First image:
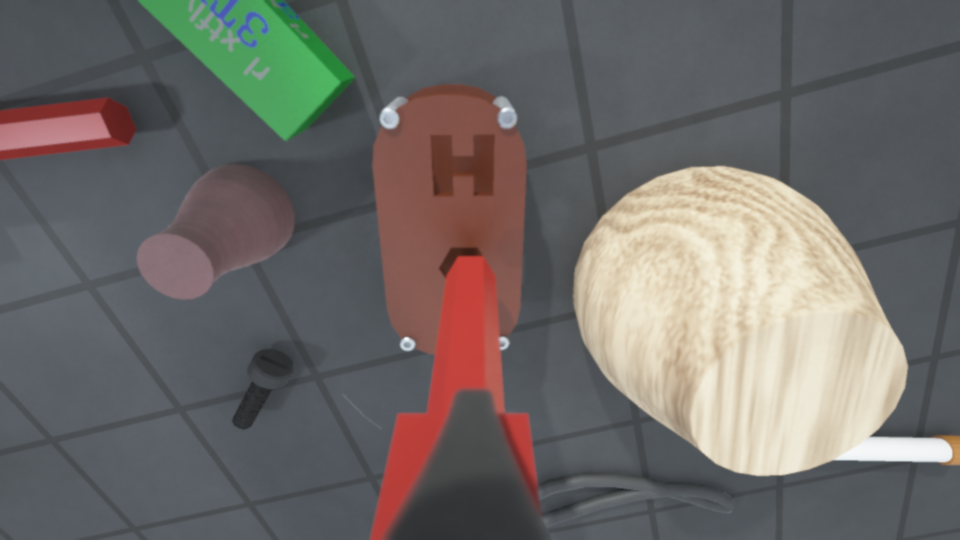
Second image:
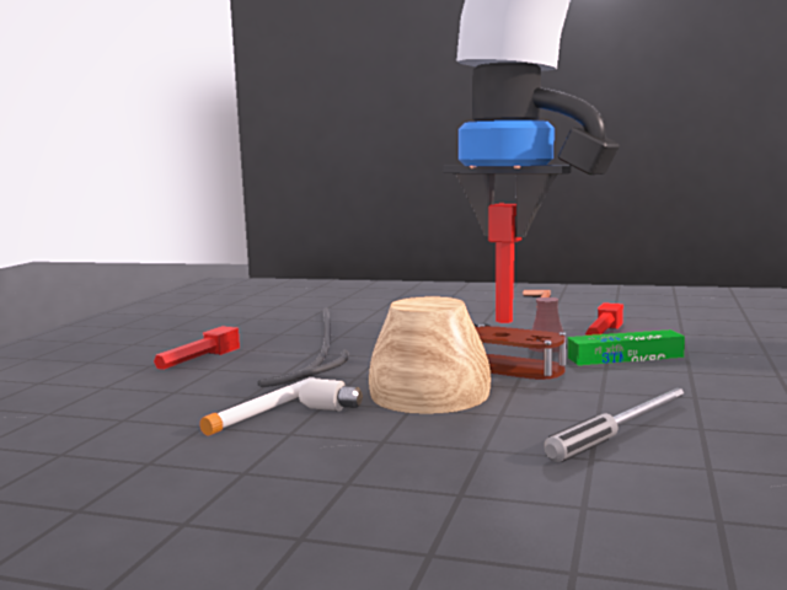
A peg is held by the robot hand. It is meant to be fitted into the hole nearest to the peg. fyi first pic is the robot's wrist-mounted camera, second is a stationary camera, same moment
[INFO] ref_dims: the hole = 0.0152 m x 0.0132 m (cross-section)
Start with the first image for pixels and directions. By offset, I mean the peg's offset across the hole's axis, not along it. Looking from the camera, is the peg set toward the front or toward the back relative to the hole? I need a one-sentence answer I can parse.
It is set toward the front.
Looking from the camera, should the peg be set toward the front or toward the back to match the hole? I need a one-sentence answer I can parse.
It should be set toward the back.
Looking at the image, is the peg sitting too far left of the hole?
No
